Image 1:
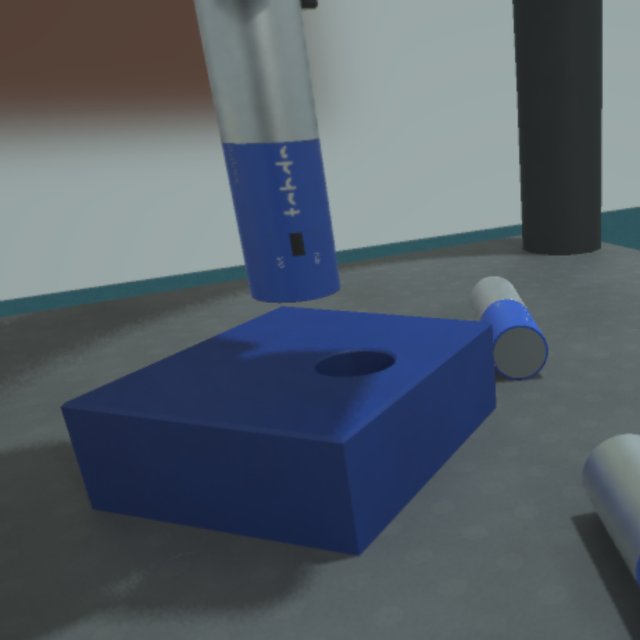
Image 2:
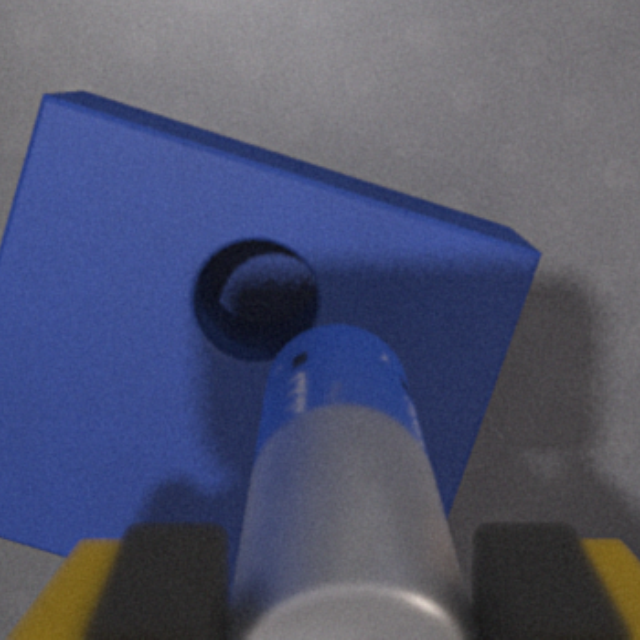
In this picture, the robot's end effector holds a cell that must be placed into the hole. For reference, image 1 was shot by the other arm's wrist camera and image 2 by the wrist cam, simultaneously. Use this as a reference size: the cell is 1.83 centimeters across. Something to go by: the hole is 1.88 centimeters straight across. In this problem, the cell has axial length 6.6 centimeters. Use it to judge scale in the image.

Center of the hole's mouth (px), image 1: [354, 361]
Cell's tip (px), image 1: [296, 292]
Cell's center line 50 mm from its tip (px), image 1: [252, 28]
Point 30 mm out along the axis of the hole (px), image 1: [337, 234]
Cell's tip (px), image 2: [336, 392]
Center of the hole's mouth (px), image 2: [255, 302]
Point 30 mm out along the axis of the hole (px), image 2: [239, 360]
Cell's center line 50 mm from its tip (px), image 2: [348, 596]
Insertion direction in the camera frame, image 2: [0.00, -0.13, 0.99]
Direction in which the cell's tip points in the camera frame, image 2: [0.00, -0.14, 0.99]
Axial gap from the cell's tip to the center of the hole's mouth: 20.2 mm
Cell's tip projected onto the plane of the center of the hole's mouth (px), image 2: [334, 349]
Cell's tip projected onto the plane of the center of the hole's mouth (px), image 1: [311, 380]

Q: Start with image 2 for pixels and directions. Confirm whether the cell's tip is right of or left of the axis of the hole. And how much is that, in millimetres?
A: Right, 11.8 mm

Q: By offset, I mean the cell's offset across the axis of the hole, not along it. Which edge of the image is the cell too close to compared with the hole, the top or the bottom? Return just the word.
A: bottom

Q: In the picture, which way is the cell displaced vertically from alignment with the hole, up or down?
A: Down
